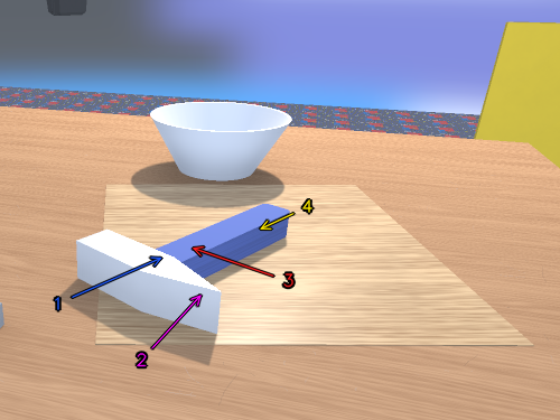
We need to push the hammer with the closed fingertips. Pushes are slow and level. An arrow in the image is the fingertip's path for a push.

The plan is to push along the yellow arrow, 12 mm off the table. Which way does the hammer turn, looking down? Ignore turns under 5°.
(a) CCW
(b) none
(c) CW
b
